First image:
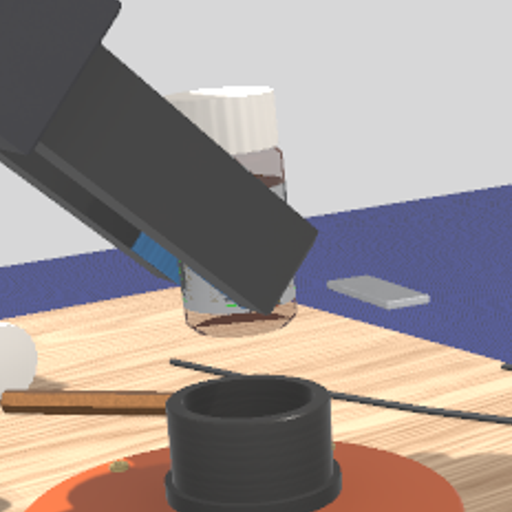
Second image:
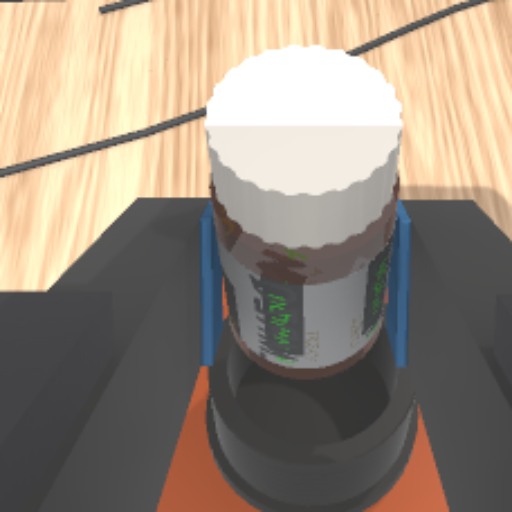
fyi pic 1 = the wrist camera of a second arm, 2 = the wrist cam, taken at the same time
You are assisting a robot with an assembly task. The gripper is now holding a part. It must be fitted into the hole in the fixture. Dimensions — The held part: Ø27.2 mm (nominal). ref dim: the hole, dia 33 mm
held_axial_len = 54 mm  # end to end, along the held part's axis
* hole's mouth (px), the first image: [248, 397]
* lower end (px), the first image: [242, 324]
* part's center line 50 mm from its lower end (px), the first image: [218, 110]
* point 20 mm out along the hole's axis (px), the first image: [242, 318]
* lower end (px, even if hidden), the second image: [306, 312]
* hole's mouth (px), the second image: [313, 363]
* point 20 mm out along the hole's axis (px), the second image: [314, 310]
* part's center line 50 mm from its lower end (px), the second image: [304, 133]
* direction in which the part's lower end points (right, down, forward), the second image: [-0.01, 0.60, 0.80]
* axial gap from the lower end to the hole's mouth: 18.0 mm
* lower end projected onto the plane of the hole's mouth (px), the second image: [305, 360]
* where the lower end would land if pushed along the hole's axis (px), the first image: [247, 395]

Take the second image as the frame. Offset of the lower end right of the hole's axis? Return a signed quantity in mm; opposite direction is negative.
-1.4

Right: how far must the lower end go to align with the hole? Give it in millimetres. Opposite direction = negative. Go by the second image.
1.4

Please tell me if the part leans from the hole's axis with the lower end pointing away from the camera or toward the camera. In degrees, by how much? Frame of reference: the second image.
away, 2°

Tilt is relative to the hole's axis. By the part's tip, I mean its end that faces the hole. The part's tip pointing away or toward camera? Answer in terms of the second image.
away

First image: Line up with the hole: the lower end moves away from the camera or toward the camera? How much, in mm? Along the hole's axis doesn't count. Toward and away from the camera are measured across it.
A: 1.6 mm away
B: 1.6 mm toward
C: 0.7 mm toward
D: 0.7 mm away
B
